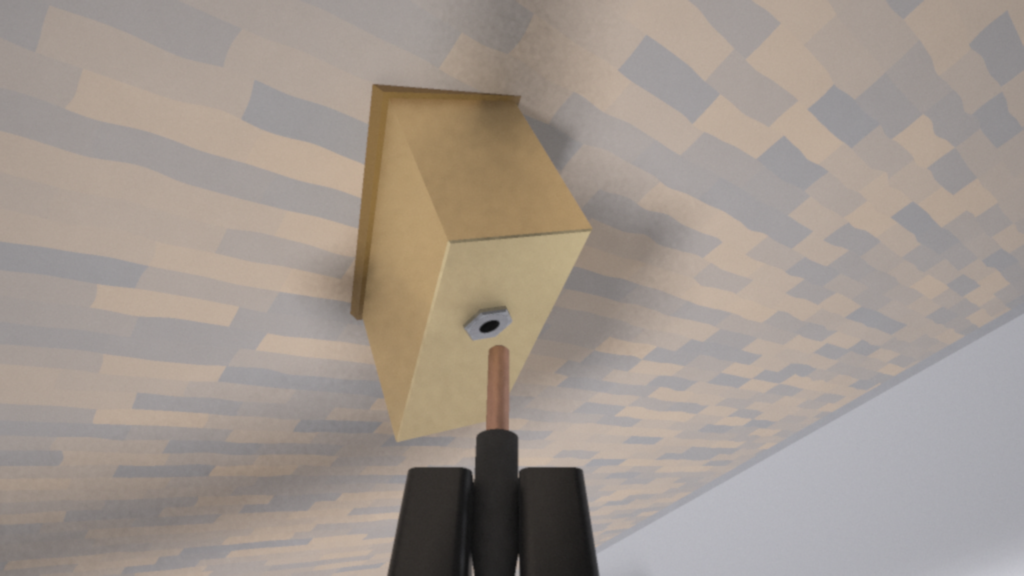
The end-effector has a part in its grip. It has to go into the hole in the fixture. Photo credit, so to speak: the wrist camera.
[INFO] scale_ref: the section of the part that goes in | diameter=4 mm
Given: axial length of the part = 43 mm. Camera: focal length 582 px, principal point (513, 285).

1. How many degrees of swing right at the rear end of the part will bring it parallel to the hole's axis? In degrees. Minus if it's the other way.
20

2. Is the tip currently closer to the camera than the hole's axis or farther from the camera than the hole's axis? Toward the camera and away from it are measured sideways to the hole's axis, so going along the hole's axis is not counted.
closer

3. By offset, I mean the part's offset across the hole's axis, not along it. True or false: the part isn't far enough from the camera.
True

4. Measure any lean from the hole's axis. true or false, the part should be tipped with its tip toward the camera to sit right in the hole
true

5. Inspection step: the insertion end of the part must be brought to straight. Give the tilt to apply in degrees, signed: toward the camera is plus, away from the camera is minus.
8°

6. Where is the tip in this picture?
(499, 348)

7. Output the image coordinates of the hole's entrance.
(489, 326)

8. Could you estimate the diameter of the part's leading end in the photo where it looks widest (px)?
15

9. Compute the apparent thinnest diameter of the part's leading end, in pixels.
8

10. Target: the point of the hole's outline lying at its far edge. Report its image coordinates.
(491, 331)

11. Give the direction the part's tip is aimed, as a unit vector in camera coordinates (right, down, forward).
[0.00, -0.77, 0.64]

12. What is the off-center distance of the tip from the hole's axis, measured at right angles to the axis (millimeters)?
1.3
